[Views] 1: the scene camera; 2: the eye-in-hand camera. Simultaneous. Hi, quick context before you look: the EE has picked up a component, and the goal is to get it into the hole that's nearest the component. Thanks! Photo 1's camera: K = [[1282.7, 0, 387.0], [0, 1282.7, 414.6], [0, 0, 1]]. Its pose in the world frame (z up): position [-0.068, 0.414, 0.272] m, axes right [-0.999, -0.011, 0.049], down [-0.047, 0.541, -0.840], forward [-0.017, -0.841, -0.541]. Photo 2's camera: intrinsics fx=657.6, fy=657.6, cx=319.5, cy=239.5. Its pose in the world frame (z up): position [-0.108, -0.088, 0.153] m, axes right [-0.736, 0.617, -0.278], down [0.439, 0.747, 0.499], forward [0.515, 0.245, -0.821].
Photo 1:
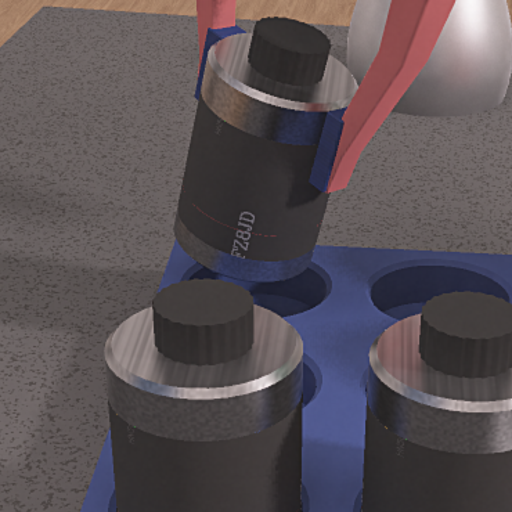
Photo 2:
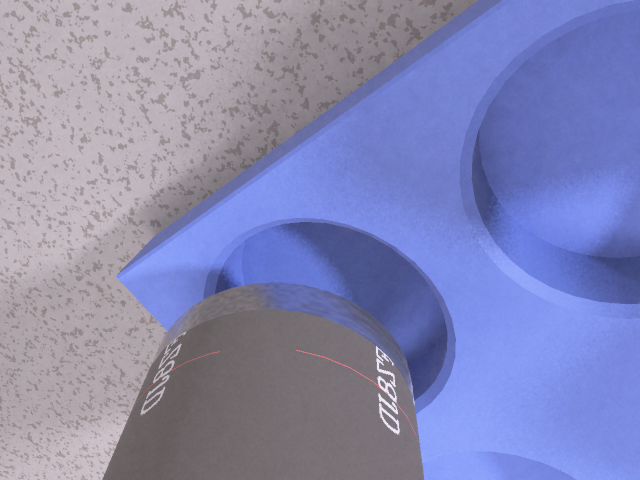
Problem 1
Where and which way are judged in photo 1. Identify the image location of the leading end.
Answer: [242, 244]
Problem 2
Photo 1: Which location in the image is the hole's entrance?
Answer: [256, 283]
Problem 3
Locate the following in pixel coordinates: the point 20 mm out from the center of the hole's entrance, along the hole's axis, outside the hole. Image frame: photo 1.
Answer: [256, 236]
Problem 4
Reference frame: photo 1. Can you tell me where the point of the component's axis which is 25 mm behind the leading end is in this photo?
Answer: [256, 188]
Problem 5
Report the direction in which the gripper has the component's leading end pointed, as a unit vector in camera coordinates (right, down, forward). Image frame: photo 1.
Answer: [-0.27, 0.75, 0.61]
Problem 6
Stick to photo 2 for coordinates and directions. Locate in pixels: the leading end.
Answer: [282, 386]
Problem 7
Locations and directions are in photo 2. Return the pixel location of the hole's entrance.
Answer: [323, 332]
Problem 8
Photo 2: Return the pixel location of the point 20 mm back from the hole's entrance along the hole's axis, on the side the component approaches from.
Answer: [296, 393]
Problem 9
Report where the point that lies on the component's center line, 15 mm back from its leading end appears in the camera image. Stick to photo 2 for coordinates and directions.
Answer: [275, 439]
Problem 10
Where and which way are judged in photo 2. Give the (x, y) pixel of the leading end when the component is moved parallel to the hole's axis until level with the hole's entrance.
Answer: [305, 339]
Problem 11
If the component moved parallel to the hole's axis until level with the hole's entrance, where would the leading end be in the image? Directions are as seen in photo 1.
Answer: [243, 281]
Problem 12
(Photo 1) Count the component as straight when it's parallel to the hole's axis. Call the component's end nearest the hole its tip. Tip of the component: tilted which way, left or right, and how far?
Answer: 12° to the left
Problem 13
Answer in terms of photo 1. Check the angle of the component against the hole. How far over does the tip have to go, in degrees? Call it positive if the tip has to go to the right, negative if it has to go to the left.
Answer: +12°
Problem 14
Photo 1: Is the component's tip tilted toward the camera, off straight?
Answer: No.
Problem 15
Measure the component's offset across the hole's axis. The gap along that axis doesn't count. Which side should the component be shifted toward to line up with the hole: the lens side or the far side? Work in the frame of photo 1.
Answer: the lens side
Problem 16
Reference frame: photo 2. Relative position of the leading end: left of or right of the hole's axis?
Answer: Left
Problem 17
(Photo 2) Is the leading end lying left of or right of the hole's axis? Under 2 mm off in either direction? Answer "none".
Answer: Left
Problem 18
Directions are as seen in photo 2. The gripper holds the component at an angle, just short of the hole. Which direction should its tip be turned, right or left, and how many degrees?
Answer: Right, 12 degrees
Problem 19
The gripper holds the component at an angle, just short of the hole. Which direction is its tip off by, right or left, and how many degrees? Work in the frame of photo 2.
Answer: Left, 12 degrees
